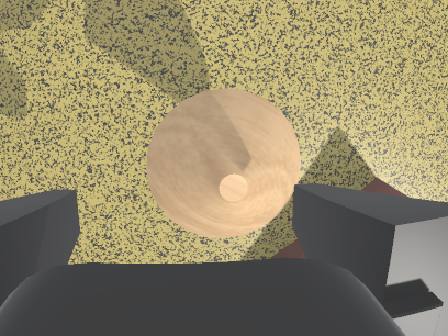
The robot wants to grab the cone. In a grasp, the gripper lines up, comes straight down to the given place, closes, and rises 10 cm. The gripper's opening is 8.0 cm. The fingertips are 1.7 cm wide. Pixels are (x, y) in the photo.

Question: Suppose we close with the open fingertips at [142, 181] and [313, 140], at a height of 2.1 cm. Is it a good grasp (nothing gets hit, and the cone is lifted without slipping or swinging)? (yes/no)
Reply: no
